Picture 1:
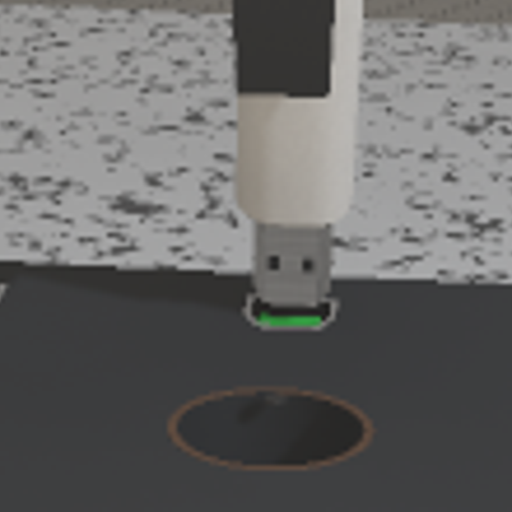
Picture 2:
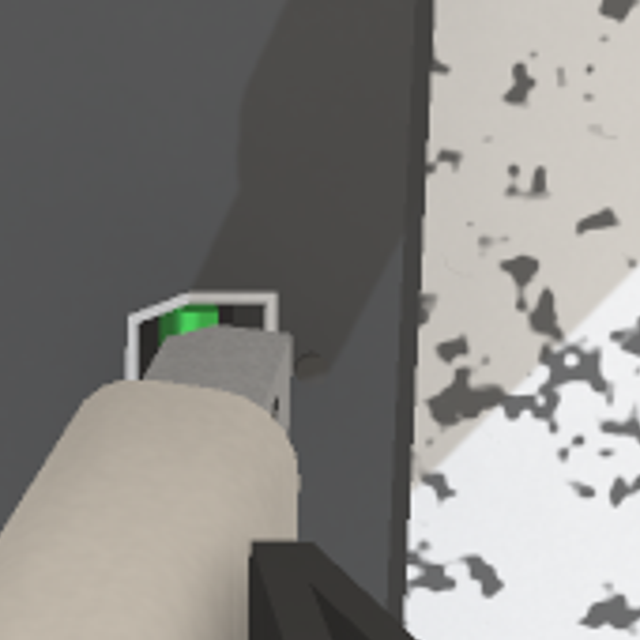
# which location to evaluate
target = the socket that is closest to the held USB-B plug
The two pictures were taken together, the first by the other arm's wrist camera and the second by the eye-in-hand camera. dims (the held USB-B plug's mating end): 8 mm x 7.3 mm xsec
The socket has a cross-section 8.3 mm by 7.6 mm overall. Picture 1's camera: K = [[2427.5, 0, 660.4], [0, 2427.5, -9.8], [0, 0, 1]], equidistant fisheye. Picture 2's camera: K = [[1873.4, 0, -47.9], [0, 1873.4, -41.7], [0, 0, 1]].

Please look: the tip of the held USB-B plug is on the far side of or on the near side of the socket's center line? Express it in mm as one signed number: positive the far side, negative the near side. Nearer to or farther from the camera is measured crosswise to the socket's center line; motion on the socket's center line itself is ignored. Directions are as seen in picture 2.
0
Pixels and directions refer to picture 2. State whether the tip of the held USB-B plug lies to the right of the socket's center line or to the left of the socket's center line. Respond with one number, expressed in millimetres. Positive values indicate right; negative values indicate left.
+1
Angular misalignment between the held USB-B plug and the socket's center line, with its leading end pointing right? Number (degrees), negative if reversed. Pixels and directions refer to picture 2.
+19
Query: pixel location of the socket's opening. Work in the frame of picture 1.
(290, 312)
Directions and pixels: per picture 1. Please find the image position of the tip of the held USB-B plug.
(291, 284)
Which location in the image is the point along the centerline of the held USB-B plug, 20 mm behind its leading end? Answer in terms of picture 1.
(297, 129)
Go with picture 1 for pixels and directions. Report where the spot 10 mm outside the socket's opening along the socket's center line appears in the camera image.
(291, 222)
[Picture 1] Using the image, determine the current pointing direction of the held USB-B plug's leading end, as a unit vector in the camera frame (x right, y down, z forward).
[-0.11, 0.84, 0.53]
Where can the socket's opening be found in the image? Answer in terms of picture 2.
(200, 368)
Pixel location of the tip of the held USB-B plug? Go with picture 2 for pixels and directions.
(227, 388)
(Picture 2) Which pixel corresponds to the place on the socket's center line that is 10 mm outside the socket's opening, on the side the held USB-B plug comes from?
(224, 442)
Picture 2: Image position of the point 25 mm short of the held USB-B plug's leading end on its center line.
(121, 615)
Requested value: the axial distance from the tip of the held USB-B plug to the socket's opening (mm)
3 mm
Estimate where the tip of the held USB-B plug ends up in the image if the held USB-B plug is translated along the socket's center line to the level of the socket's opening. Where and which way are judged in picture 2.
(221, 369)
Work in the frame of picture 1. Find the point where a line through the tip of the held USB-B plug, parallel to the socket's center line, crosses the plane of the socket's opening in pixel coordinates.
(291, 308)
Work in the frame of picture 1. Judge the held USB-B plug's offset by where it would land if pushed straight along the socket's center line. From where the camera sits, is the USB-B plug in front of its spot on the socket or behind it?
behind
